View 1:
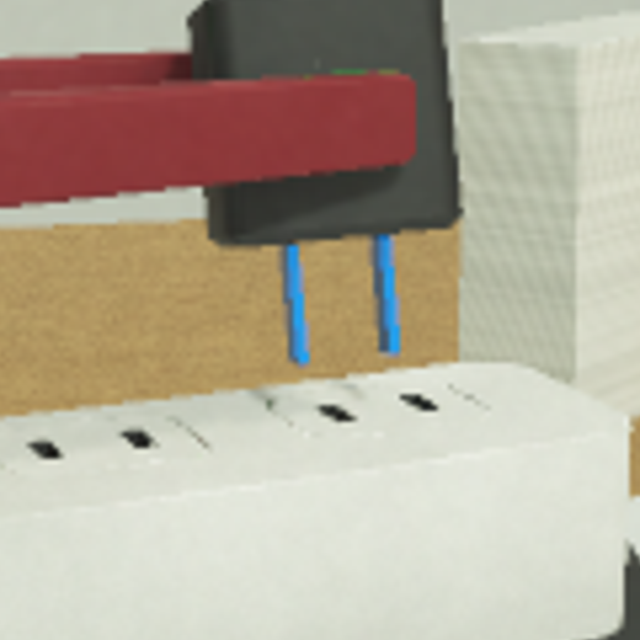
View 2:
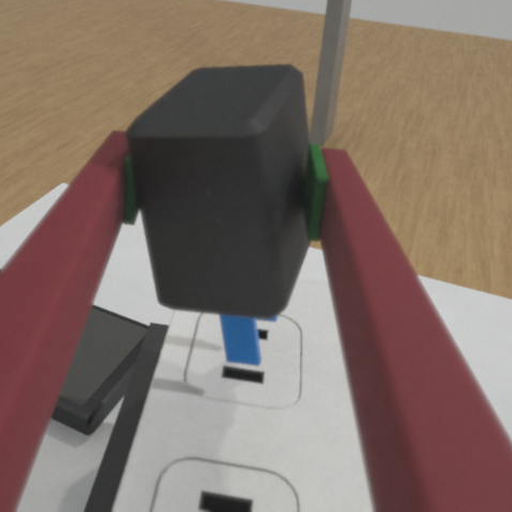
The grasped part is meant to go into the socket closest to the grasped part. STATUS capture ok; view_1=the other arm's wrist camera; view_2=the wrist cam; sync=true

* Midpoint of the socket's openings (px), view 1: (378, 407)
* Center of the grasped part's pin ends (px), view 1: (344, 359)
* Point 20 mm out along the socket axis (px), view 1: (377, 265)
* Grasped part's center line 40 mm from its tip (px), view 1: (317, 64)
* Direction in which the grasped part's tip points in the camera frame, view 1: [0.09, 1.00, -0.04]
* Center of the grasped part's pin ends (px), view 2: (253, 340)
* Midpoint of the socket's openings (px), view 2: (245, 352)
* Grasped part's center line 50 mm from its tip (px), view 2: (219, 91)
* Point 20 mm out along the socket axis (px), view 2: (254, 269)
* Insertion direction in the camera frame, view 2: [-0.06, 0.93, 0.37]
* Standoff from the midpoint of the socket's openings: 7.8 mm
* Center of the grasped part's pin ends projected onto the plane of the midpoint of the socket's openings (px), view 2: (249, 372)
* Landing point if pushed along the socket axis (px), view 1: (345, 415)

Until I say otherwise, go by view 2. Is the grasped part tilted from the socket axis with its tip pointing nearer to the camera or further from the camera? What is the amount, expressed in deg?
0 degrees

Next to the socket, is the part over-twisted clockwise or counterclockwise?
clockwise

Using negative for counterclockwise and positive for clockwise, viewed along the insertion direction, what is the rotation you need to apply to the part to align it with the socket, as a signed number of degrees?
-11°

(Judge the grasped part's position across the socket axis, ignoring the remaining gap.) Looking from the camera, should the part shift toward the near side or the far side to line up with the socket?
Far side

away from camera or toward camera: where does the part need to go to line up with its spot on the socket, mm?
away from camera, 5.6 mm

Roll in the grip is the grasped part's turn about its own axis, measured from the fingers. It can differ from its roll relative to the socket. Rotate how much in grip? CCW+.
+16°

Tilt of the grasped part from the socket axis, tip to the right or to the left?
Right

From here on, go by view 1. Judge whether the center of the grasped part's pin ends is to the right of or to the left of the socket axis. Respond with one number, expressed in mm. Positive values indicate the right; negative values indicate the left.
-4.5

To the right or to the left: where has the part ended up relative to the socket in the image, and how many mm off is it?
To the left, 4.5 mm
